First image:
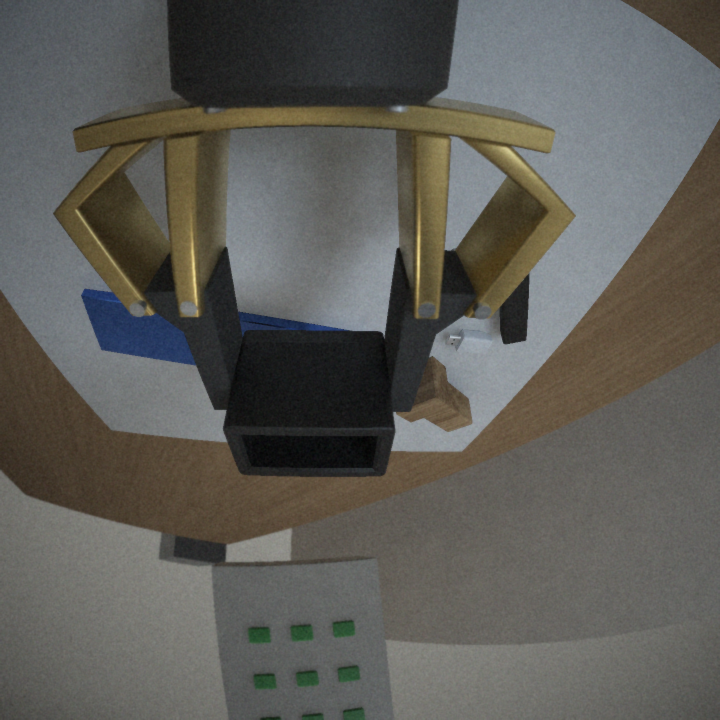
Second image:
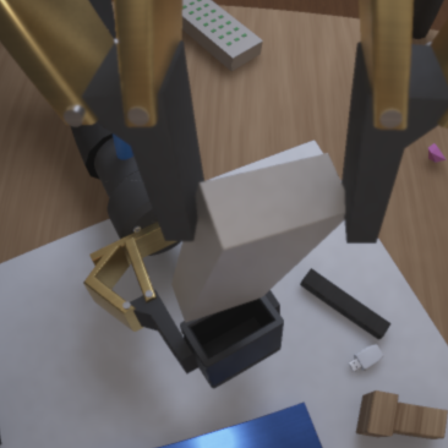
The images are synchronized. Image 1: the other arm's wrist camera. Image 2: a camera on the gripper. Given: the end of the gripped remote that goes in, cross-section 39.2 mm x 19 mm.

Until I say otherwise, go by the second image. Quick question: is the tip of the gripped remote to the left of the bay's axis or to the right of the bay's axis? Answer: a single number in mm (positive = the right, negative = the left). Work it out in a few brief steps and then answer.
Tip at [217, 291], bay at [231, 323]
Gap along the axis ≈ 34.7 mm
Pushed straight in, it lands at [221, 320]
Its miss has a component of 9.4 px to the left
Scale that way ≈ 1.88 px/mm
Offset = 9.4 / 1.88 = 5.0 mm
Final answer: -5.0

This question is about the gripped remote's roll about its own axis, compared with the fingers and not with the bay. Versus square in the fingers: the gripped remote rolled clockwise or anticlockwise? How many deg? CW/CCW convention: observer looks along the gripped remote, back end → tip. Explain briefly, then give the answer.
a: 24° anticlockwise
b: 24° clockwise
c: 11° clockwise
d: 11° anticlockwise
Across its tip, its midline runs from [210, 272] to [224, 309]
Square in the fingers, that would run from [218, 271] to [216, 310]
So it's rolled about 24° anticlockwise
Final answer: a

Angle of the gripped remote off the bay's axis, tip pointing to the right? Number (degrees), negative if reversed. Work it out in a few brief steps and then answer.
Tip at [217, 291]
50 mm back along its center line: [237, 260]
If it were straight, that would be at [208, 231]
The difference has a component of 24.8 px to the right
At about 2.63 px/mm, that's 24.8 / 2.63 = 9.4 mm
Its back end leans asin(9.4 / 50) = 11° that way, so its tip points to the left
Final answer: -11

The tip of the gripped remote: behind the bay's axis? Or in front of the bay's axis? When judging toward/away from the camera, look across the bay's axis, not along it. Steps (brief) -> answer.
The second image: tip at [217, 291], bay at [231, 323]
The first image: tip at [292, 562], bay at [310, 455]
Let g be the gap along the axis, d the offset away from the second image's camera, and s the offset to the right in the second image
s ≈ -5.0 mm
In the second image it looks 15.7 mm out along the axis: 0.4 g + 0.92 d + 0.02 s = 15.7
In the first image it looks 28.0 mm out along the axis: 0.86 g - 0.47 d + 0.18 s = 28.0
Solving: g = 34.7 mm, d = 2.1 mm
Final answer: behind

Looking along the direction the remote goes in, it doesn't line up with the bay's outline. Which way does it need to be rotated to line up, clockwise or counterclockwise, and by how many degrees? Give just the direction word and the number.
counterclockwise 9

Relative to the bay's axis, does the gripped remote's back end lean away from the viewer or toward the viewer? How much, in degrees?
toward, 15°

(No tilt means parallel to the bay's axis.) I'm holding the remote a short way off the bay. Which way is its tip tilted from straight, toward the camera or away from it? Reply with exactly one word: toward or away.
away
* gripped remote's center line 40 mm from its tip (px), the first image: [307, 703]
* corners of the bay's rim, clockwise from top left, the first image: [239, 436], [378, 438], [372, 470], [251, 469]
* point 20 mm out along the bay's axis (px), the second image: [229, 307]
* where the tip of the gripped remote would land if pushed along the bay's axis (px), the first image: [296, 448]

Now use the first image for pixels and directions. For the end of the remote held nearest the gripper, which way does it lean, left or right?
right
